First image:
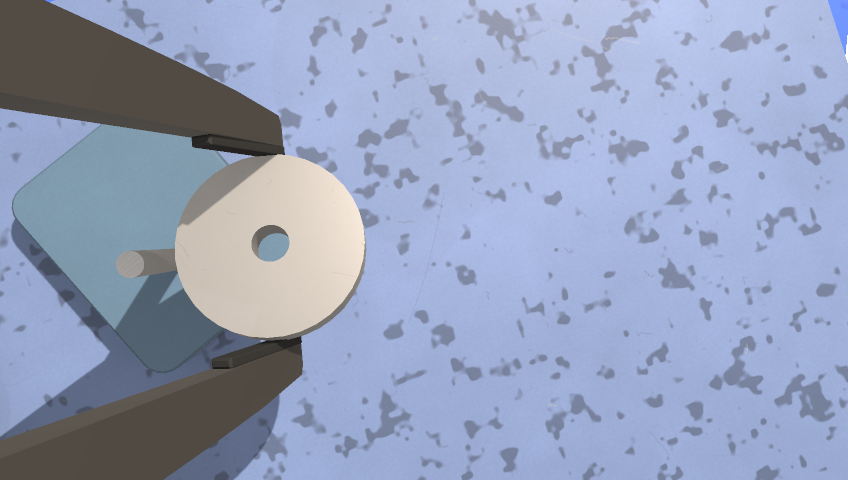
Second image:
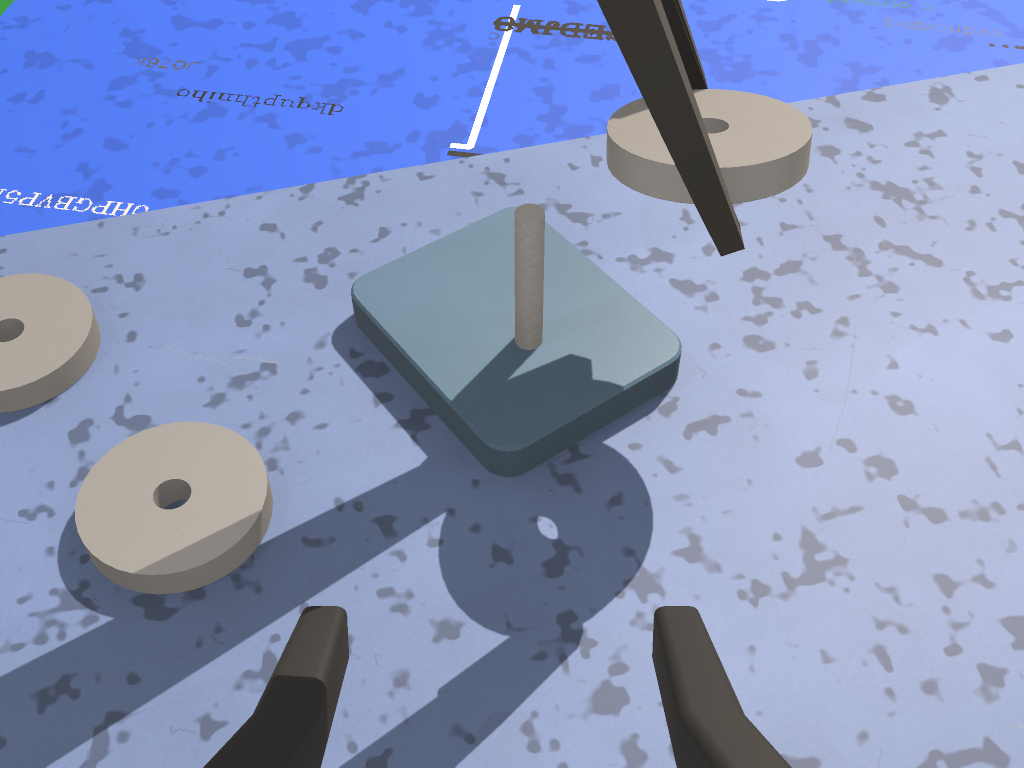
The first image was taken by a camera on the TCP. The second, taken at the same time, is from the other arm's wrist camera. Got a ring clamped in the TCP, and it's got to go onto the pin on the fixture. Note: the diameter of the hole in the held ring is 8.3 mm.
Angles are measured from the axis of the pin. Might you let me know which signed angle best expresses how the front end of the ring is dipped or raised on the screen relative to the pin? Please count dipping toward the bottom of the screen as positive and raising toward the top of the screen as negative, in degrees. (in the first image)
+13°

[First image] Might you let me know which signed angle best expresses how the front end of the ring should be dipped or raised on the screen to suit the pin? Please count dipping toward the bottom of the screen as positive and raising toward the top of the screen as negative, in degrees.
-13°

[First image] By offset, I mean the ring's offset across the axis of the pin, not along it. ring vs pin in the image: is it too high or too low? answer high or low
high

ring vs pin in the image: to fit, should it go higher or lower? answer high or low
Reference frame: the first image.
low

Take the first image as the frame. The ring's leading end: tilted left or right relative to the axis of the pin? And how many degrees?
right, 3 degrees

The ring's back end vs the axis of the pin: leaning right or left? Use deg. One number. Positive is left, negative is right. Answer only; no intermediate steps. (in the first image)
+3
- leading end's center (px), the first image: (276, 250)
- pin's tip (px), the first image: (130, 264)
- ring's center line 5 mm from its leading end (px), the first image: (272, 245)
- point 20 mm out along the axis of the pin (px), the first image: (99, 267)
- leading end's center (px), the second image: (706, 161)
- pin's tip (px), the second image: (529, 213)
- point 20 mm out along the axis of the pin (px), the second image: (530, 136)
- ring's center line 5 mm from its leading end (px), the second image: (707, 138)
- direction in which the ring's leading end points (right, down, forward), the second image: [0.04, 0.82, 0.57]
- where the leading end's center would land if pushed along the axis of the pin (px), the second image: (699, 209)
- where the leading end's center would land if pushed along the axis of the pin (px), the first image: (282, 249)
